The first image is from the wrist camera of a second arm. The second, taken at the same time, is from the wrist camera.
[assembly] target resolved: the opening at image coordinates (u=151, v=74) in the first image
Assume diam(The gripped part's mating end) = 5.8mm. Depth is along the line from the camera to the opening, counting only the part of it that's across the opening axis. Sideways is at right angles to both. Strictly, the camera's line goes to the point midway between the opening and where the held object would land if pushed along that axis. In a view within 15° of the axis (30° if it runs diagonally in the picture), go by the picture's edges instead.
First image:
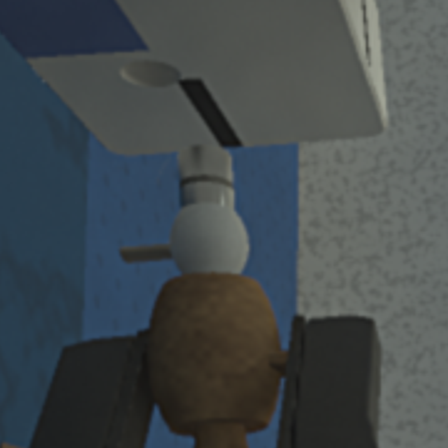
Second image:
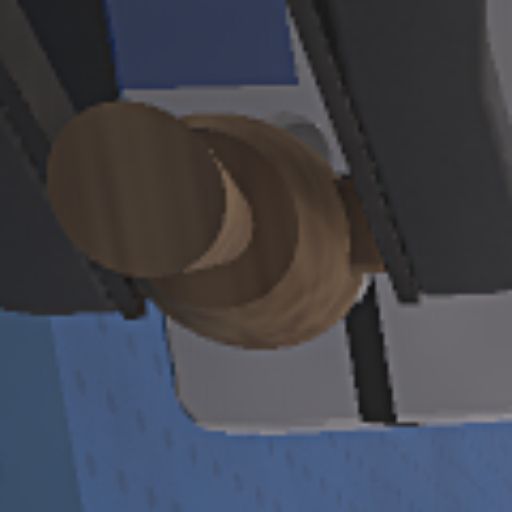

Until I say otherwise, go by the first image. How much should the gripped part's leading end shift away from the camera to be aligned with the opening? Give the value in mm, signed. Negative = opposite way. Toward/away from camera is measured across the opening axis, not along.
-8
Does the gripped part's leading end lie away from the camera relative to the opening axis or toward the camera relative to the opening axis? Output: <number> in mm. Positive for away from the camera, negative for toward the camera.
8
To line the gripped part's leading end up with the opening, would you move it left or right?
left
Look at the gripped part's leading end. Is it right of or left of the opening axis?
right
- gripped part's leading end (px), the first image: (204, 154)
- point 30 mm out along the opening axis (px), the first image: (164, 339)
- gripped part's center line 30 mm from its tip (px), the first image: (218, 407)
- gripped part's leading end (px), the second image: (329, 270)
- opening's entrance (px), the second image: (288, 154)
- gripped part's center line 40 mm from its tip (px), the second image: (169, 203)
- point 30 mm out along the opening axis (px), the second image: (170, 82)
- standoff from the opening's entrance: 6 mm
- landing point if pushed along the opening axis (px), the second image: (345, 277)
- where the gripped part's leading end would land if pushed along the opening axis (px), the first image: (201, 110)
